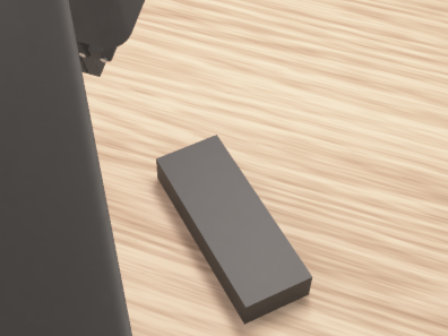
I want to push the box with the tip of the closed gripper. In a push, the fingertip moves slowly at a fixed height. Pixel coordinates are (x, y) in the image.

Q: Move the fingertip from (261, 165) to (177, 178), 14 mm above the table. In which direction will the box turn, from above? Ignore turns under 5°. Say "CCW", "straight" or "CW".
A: CCW
